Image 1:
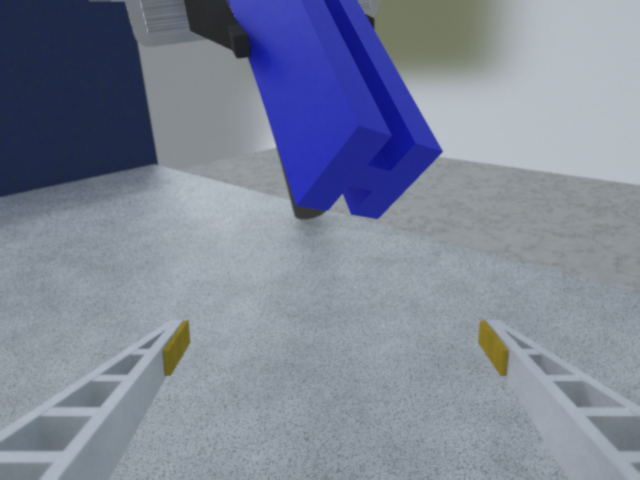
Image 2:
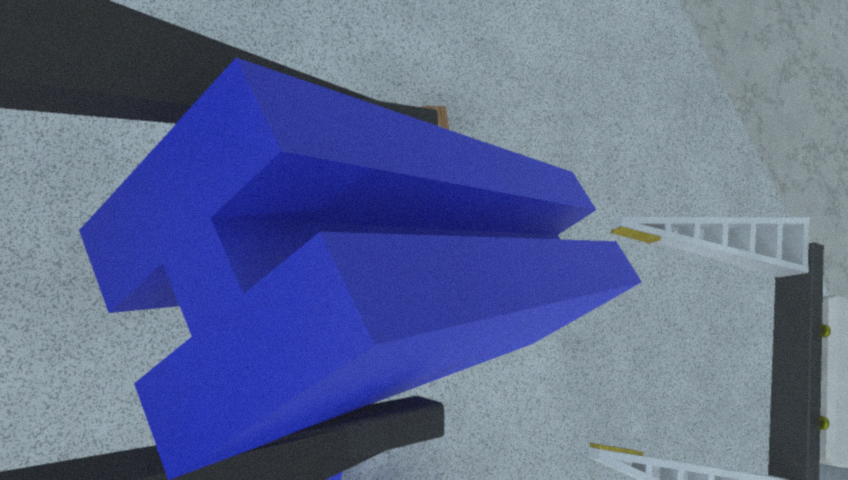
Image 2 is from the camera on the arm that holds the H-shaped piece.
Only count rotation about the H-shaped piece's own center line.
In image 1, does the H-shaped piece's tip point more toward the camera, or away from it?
Toward

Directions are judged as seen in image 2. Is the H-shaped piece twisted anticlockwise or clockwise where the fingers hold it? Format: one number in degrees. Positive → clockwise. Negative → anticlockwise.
-30

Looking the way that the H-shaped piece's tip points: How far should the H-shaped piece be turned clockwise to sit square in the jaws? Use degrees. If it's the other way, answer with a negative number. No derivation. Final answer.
30

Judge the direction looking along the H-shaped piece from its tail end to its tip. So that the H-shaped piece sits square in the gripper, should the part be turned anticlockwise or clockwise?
Clockwise
